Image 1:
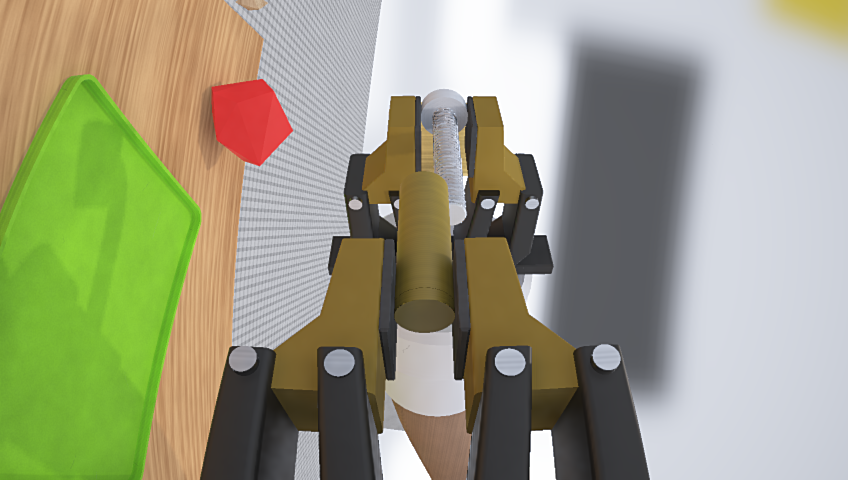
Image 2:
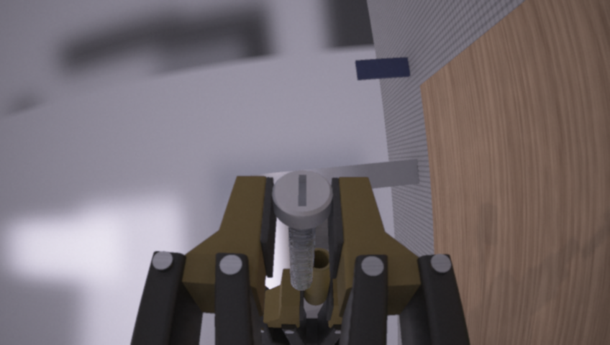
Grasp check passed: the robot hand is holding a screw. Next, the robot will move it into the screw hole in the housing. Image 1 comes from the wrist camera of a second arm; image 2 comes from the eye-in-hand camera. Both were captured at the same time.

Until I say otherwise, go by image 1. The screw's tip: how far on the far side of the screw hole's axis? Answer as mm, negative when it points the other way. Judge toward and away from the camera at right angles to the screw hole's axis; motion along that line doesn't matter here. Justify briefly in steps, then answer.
Tip at (451, 215), screw hole at (423, 188)
Gap along the axis ≈ 2.2 mm
Pushed straight in, it lands at (451, 221)
Its miss has a component of 33.7 px farther from the camera
Scale that way ≈ 3.07 px/mm
Offset = 33.7 / 3.07 = 11.0 mm
Answer: 11.0
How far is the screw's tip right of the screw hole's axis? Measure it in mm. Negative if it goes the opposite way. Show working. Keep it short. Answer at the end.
Tip at (451, 215), screw hole at (423, 188)
Gap along the axis ≈ 2.2 mm
Pushed straight in, it lands at (451, 221)
Its miss has a component of 26.3 px right
Scale that way ≈ 4.19 px/mm
Offset = 26.3 / 4.19 = 6.3 mm
Answer: 6.3
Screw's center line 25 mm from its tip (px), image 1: (447, 155)
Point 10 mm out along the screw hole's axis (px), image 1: (423, 162)
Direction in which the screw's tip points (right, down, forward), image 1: [-0.01, 0.73, -0.68]
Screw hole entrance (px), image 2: (319, 259)
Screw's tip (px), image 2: (301, 281)
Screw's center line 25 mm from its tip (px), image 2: (301, 246)
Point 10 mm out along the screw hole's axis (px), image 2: (320, 245)
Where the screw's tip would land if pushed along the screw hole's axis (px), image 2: (301, 283)
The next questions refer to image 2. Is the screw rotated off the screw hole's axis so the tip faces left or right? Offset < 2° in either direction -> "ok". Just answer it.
ok
